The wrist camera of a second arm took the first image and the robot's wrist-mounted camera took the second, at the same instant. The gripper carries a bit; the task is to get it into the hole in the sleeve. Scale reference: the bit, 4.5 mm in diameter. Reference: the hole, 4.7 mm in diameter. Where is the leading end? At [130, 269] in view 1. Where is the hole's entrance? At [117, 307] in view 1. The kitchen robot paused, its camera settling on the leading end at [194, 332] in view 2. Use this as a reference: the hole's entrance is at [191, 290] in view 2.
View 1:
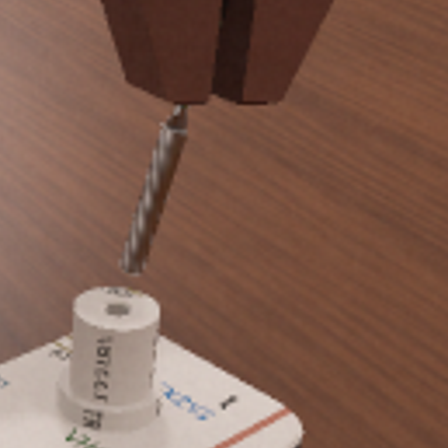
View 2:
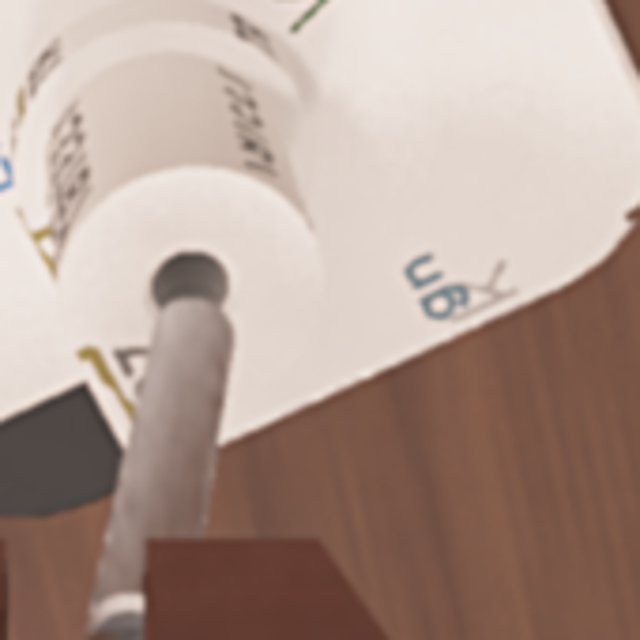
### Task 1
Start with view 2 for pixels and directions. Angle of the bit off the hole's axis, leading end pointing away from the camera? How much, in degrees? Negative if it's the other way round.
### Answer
3
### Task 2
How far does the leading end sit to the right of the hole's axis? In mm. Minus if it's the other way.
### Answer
-0.3
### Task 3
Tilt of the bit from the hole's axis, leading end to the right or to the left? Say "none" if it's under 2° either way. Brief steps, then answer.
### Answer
Leading end at [194, 332]
20 mm back along its center line: [152, 551]
If it were straight, that would be at [241, 557]
The difference has a component of 85.6 px to the left
At about 21.3 px/mm, that's 85.6 / 21.3 = 4.0 mm
Its rear end leans asin(4.0 / 20) = 12° that way, so its leading end points to the right
Answer: right
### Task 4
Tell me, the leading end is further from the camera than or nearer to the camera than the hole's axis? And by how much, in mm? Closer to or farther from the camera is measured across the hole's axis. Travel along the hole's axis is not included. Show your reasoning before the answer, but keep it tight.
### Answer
View 2: leading end at [194, 332], hole at [191, 290]
View 1: leading end at [130, 269], hole at [117, 307]
Let g be the gap along the axis, d the offset away from view 2's camera, and s the offset to the right in view 2
s ≈ -0.3 mm
In view 2 it looks 2.2 mm out along the axis: 0.5 g + 0.86 d = 2.2
In view 1 it looks 6.9 mm out along the axis: 0.87 g + 0.41 d - 0.27 s = 6.9
Solving: g = 9.1 mm, d = -2.8 mm
Answer: nearer, 2.8 mm
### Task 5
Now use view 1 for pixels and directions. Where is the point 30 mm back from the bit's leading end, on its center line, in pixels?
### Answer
[181, 109]
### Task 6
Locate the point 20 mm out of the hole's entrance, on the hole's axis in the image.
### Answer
[126, 207]
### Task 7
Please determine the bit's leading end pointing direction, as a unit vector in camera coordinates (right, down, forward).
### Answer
[-0.23, 0.86, 0.46]
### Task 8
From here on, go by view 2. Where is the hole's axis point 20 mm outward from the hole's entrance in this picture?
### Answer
[233, 493]
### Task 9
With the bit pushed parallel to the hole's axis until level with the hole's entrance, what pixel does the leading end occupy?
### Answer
[178, 249]
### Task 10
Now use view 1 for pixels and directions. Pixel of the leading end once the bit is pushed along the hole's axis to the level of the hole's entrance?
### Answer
[126, 314]
